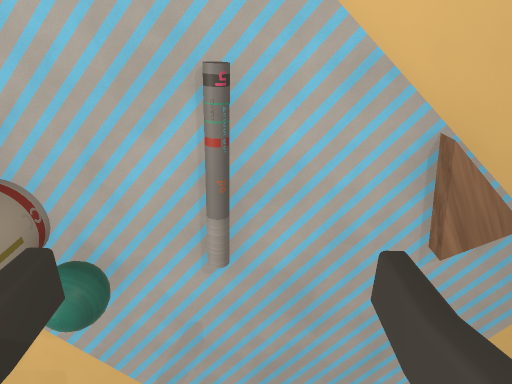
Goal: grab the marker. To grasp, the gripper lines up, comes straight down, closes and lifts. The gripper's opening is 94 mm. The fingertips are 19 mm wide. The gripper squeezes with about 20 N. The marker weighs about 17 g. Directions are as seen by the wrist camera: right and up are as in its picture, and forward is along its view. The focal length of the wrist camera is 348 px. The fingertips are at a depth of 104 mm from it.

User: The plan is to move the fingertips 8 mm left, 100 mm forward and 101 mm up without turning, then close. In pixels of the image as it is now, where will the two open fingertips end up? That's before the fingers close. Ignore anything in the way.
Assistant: (142, 62) and (302, 64)

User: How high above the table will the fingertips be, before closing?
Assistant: 8 mm

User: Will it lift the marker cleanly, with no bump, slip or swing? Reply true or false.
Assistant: true

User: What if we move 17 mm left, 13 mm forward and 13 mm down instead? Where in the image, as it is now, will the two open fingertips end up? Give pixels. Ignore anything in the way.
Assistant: (32, 305) and (312, 307)

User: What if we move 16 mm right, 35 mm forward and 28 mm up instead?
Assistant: (148, 183) and (384, 186)

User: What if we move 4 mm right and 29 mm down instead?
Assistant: (73, 373) and (388, 374)
